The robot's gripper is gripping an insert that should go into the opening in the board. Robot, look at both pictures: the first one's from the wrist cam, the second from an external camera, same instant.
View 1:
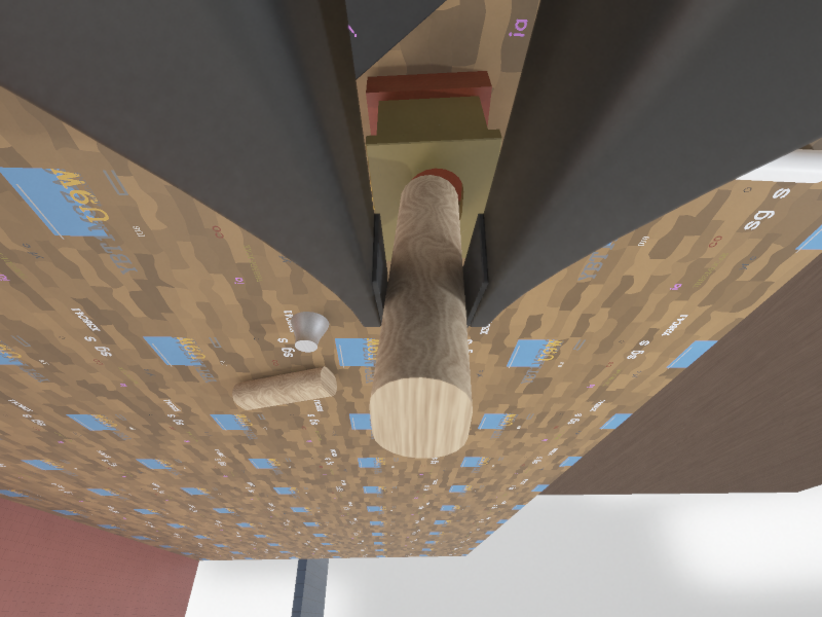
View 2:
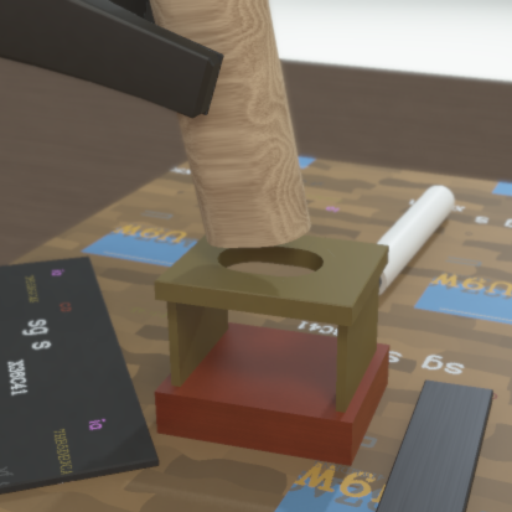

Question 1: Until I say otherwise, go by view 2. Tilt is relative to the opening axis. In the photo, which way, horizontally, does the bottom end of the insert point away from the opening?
Right
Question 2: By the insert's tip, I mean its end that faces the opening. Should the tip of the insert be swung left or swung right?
It should be swung left.
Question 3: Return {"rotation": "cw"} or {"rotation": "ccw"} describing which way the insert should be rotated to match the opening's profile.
{"rotation": "ccw"}
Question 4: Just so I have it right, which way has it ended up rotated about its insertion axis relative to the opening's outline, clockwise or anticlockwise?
Clockwise
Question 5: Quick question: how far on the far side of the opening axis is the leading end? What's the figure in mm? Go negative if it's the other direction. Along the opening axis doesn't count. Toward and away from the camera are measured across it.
-2.0
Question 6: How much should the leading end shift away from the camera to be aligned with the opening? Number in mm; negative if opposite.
2.0
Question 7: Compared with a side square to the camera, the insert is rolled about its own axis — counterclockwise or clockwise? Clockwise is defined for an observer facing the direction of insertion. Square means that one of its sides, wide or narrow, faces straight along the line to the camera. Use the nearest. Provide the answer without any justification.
clockwise
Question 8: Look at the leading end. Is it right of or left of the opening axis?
left
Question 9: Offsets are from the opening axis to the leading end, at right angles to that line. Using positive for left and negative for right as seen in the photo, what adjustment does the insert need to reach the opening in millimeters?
-3.5 mm
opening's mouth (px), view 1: [435, 204]
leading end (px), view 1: [428, 215]
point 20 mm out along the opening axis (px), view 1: [437, 237]
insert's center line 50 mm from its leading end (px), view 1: [425, 299]
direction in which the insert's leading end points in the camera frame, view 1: [0.05, -0.68, 0.73]
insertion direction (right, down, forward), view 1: [-0.02, -0.79, 0.61]
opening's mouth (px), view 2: [270, 259]
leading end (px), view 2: [258, 232]
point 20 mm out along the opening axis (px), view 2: [269, 198]
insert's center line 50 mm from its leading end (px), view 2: [223, 69]
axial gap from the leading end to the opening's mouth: 10.0 mm
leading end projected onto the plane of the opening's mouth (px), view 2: [259, 262]
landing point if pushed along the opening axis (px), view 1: [427, 199]
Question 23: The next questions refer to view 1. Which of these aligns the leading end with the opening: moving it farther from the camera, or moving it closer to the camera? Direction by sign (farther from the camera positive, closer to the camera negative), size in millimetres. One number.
2.9
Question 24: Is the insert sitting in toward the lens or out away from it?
in
